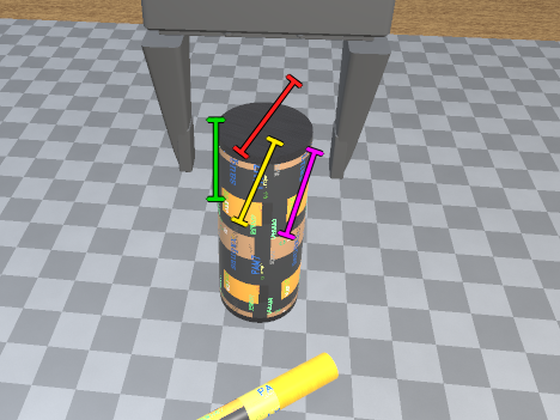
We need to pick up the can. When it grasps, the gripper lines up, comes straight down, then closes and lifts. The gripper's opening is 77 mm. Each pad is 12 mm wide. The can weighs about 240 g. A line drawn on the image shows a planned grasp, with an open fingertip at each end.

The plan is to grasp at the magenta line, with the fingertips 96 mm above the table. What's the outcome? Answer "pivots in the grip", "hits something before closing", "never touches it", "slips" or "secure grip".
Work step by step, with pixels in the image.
Open fingertips: (286, 235) and (314, 151)
Way in: clear.
The fingers overlap it by 38 mm from their tips.
They meet a corner or a slope.
That's too steep for friction to hold.
Answer: slips
